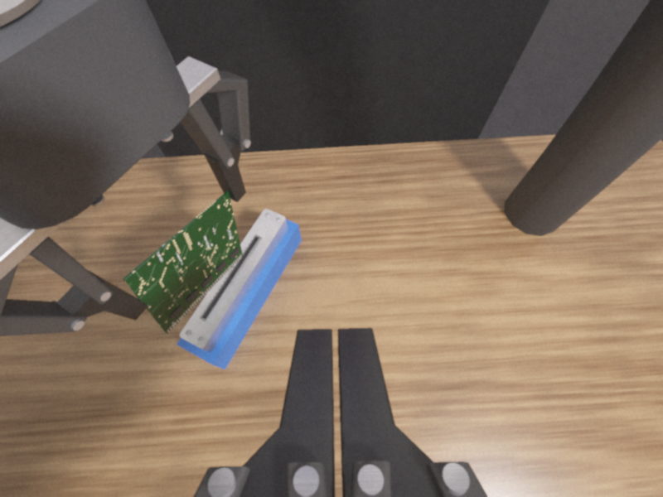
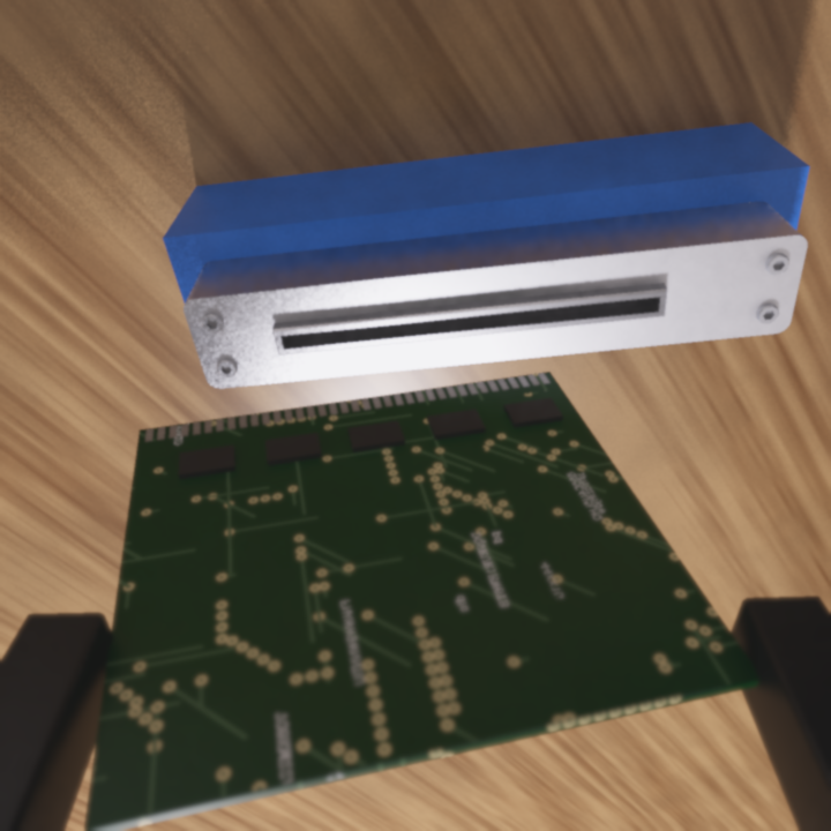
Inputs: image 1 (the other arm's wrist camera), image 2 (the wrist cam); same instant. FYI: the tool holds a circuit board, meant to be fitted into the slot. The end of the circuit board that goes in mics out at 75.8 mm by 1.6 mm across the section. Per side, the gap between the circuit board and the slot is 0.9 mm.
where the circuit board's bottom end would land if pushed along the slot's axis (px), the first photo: [217, 300]
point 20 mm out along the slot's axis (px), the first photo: [224, 265]
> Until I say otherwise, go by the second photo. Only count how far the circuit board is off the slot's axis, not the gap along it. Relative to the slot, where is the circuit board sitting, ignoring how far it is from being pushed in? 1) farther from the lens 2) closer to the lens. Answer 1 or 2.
1
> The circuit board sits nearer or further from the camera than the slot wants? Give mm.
Further, 3 mm.
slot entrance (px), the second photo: [468, 324]
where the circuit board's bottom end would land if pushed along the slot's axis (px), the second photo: [360, 340]
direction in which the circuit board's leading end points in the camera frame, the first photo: [-0.08, 0.60, 0.79]
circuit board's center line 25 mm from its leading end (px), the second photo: [377, 490]
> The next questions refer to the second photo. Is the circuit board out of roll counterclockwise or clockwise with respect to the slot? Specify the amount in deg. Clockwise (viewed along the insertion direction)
5 deg clockwise
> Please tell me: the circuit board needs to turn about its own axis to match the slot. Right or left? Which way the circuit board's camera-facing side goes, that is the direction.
left
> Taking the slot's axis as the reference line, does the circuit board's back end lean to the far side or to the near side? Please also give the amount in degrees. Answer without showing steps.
1 deg to the near side
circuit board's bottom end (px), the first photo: [207, 291]
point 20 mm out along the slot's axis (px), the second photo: [475, 378]
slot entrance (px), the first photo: [232, 275]
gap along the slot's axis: 22 mm
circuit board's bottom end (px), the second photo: [354, 402]
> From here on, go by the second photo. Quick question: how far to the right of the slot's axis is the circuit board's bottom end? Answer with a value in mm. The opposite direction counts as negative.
-22
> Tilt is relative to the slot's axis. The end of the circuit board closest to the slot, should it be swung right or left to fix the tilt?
It should be swung right.
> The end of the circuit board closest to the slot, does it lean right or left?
It leans left.
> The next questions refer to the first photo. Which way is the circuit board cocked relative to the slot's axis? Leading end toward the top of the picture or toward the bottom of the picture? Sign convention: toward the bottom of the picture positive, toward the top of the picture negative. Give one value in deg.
11
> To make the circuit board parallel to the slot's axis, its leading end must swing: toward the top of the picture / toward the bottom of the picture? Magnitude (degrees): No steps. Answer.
11 deg up
